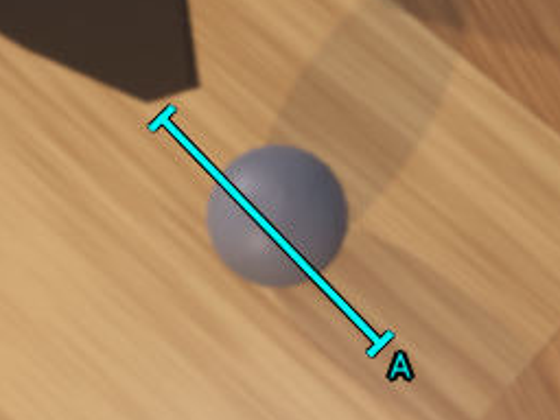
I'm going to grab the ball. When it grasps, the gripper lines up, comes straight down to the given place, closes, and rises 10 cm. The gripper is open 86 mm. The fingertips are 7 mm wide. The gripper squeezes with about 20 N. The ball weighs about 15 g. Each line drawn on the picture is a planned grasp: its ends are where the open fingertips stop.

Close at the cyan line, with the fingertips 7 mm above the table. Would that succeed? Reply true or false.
true
